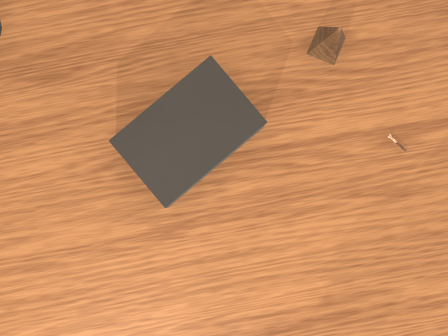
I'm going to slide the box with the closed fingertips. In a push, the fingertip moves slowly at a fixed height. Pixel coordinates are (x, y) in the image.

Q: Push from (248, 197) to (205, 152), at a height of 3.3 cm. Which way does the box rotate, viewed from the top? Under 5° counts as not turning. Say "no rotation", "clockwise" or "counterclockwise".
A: no rotation
